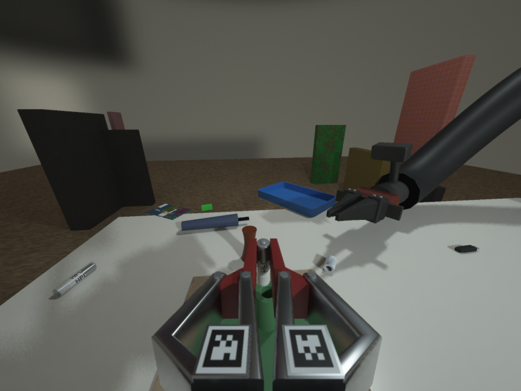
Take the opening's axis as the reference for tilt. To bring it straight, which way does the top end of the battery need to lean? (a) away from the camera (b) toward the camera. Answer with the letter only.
a
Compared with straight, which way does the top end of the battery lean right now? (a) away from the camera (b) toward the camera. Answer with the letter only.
b
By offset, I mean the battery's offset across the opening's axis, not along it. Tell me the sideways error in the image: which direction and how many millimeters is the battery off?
Left, 3.7 mm
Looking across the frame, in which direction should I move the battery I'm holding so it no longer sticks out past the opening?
To the right.
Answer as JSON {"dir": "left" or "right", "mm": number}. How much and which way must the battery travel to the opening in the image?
{"dir": "right", "mm": 3.7}
